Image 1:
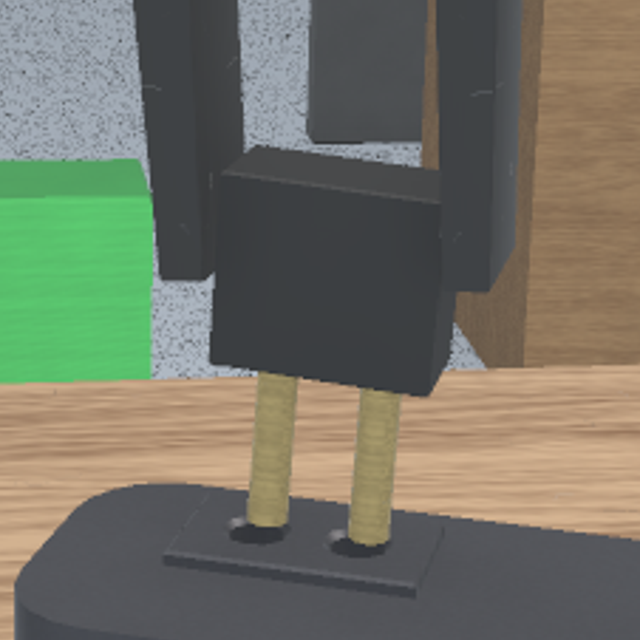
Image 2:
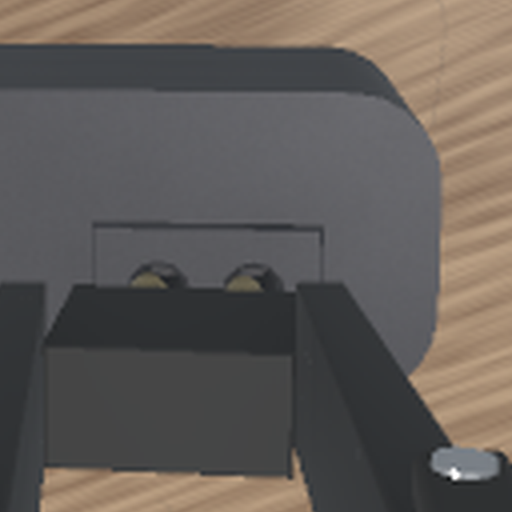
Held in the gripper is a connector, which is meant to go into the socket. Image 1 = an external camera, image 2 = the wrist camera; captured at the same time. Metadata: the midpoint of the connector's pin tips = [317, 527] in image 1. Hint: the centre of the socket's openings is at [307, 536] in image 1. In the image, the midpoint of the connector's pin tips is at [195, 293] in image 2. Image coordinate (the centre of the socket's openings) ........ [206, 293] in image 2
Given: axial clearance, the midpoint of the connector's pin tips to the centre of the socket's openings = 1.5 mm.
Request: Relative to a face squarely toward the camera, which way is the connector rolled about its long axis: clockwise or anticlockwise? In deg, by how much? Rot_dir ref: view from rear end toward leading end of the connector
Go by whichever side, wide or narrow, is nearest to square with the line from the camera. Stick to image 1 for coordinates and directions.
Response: 12° clockwise

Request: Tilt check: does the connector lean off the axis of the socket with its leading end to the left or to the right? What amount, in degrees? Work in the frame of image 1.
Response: 3° left

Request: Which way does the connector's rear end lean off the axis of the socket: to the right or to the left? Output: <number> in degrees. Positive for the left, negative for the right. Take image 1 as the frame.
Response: -3

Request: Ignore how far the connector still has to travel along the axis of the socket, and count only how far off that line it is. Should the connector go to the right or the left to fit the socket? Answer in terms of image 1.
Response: It should go to the left.

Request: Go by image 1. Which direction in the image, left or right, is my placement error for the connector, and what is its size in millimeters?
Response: Right, 1 mm

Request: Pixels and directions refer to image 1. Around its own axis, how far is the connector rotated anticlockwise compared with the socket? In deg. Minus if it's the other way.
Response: 0
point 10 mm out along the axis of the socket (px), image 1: [309, 455]
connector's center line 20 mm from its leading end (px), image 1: [331, 363]
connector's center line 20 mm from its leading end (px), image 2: [184, 342]
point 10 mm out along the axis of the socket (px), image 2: [205, 316]
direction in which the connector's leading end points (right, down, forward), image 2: [0.11, -0.15, 0.98]
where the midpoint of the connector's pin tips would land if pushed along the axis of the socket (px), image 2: [196, 290]
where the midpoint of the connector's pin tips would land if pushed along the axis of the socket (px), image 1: [317, 539]
